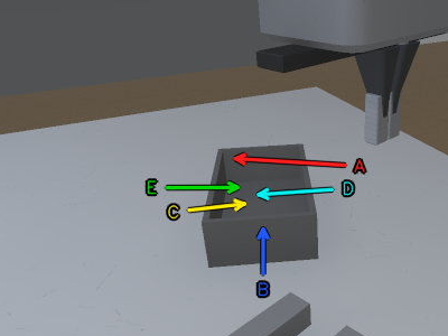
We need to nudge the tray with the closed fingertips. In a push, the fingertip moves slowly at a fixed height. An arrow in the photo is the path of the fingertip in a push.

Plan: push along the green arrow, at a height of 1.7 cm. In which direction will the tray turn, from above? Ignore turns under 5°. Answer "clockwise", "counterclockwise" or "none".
clockwise
